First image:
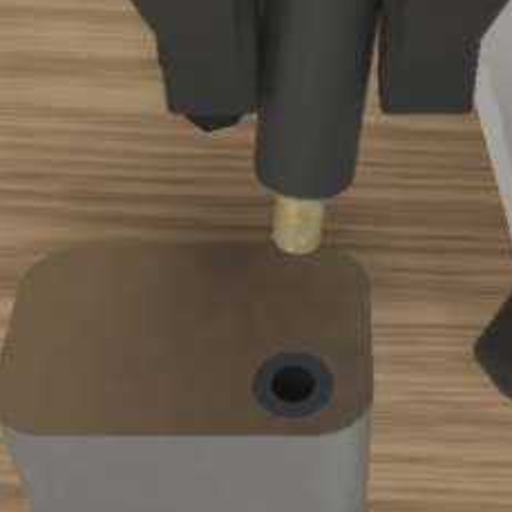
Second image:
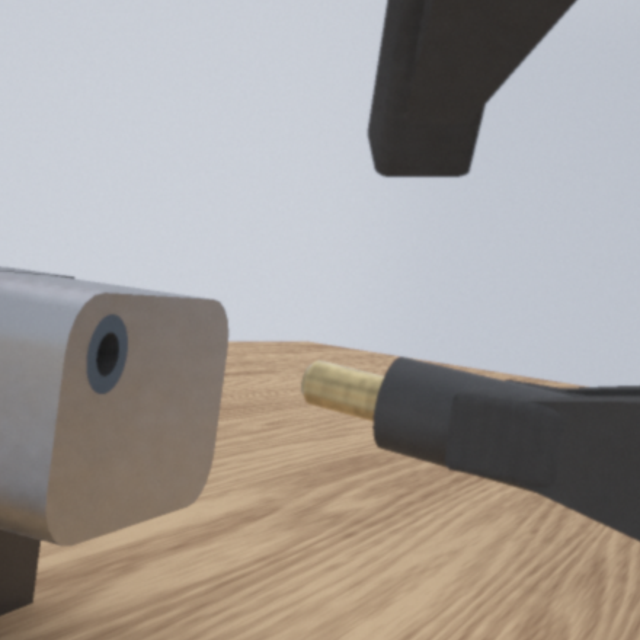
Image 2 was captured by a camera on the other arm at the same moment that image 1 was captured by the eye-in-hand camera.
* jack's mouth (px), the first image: (293, 384)
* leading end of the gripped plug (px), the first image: (296, 242)
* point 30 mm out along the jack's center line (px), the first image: (288, 227)
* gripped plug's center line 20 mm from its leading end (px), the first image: (312, 99)
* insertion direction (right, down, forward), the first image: [0.00, 0.72, 0.70]
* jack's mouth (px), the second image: (107, 354)
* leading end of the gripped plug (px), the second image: (308, 380)
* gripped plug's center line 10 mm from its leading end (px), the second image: (384, 400)
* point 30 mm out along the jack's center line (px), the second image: (318, 392)
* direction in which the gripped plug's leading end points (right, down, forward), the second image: [-0.83, -0.18, 0.53]
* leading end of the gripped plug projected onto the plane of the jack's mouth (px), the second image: (105, 345)
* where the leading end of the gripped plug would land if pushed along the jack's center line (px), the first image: (299, 391)
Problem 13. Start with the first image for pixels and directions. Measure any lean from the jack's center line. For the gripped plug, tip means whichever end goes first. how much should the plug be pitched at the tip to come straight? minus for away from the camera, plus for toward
-4°
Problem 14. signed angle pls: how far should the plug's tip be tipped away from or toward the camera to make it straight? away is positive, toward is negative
+4°
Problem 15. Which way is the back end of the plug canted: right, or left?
It's canted right.
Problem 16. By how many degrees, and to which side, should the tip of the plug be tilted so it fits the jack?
6° to the right
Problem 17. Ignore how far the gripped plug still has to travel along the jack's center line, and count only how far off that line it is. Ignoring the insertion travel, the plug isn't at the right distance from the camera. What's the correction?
Move it farther from the camera.
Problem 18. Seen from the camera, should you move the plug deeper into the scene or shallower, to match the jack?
Deeper
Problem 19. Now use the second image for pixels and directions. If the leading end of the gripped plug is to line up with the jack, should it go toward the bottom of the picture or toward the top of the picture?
down
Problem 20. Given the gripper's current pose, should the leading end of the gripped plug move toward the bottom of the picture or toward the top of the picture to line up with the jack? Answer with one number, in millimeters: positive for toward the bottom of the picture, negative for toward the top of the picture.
+1.1
